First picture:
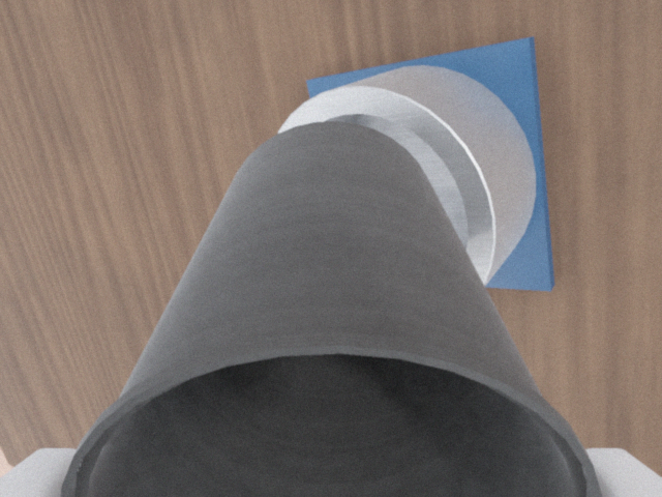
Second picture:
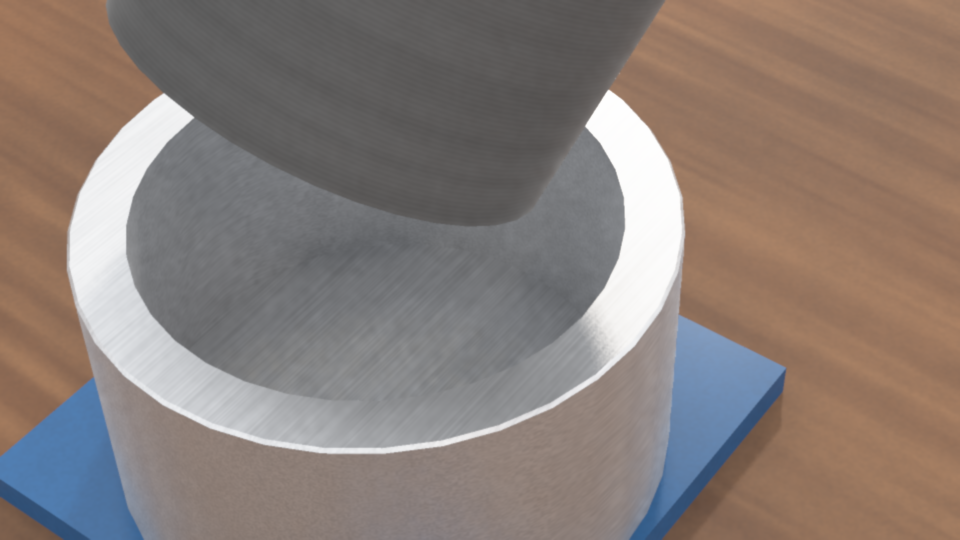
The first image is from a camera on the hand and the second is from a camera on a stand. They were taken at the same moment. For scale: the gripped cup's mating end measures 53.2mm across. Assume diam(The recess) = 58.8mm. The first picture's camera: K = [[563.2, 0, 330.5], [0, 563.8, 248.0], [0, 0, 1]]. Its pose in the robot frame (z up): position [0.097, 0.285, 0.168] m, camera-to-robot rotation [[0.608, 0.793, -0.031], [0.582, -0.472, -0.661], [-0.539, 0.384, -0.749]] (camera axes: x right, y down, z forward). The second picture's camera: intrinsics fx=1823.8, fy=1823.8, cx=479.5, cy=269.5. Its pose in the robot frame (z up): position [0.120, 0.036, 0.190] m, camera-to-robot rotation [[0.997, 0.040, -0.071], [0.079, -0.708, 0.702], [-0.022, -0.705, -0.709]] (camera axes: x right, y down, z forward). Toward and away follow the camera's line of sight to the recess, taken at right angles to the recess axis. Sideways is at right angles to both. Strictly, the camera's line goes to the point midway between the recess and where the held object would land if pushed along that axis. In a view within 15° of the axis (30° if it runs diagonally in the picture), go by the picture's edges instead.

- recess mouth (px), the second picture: [376, 211]

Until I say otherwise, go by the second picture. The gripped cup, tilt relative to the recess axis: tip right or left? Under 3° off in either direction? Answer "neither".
left

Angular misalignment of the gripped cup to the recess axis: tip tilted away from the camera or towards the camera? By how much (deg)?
16° towards

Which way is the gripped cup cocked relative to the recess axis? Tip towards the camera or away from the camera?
towards

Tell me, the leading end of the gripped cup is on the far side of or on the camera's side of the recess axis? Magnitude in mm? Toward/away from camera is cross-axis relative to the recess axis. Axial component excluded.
3.5 mm to the far side

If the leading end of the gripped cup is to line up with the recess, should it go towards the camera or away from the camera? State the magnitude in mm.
3.5 mm towards
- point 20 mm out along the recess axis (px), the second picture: [364, 79]
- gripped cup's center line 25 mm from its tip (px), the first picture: [331, 278]
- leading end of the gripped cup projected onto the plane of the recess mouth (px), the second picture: [341, 194]
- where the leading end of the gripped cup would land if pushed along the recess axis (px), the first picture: [362, 202]
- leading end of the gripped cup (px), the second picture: [330, 89]
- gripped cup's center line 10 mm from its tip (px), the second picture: [367, 13]
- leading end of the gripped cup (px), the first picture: [331, 222]
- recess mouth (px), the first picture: [366, 220]
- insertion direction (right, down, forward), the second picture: [0.02, 0.70, 0.71]

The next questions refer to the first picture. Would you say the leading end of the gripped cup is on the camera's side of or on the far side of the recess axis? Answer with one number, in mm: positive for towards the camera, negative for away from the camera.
2.4

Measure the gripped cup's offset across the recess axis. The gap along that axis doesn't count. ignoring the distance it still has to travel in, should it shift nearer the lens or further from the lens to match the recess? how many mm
further from the lens, 2.4 mm

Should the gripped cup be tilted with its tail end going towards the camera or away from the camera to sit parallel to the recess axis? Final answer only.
away

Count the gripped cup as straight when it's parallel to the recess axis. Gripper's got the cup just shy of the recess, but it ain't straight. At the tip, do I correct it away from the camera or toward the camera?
Toward

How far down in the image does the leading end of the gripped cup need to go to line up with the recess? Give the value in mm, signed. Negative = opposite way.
4.6
